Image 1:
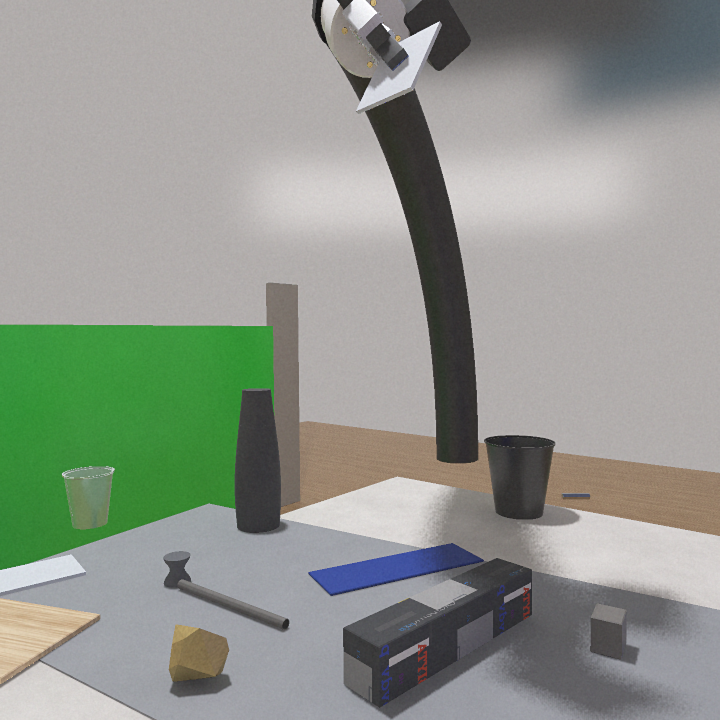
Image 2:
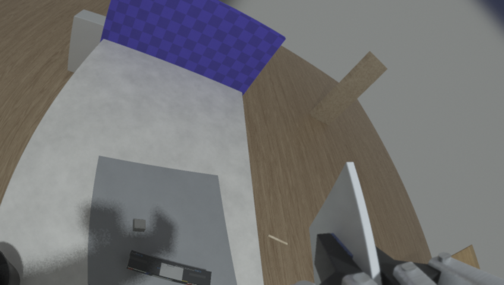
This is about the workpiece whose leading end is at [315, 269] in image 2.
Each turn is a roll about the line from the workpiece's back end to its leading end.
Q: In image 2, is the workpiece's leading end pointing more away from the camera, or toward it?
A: Away
